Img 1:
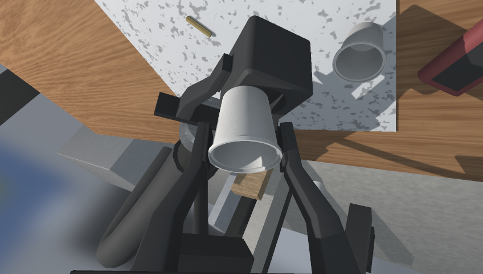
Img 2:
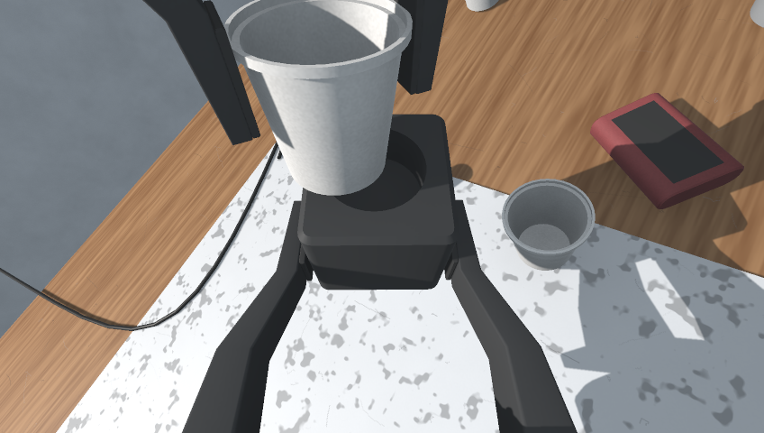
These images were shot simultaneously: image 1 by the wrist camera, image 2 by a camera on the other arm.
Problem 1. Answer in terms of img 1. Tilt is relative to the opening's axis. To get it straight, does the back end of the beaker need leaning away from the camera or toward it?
Away from the camera

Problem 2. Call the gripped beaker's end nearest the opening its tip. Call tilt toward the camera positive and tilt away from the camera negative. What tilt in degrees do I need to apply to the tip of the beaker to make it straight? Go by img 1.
+9°

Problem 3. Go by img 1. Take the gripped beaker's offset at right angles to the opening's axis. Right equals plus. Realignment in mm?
9.6 mm

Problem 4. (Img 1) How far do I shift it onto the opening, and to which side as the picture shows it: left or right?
9.6 mm to the right

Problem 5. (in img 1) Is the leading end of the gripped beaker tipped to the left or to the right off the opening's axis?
Left

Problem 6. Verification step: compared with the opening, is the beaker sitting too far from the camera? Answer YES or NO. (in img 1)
NO
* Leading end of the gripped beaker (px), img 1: [245, 102]
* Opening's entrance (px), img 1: [261, 102]
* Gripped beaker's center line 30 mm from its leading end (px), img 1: [245, 146]
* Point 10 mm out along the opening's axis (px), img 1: [260, 116]
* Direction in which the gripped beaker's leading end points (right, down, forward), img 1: [0.01, -0.85, 0.53]
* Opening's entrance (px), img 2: [374, 166]
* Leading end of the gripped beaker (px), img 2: [337, 160]
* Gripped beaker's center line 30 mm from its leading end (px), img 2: [324, 56]
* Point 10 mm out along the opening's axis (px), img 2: [373, 143]
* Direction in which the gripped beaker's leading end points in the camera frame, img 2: [0.00, 0.63, 0.78]
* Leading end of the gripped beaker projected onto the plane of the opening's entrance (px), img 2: [338, 167]
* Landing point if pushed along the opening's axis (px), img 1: [245, 97]
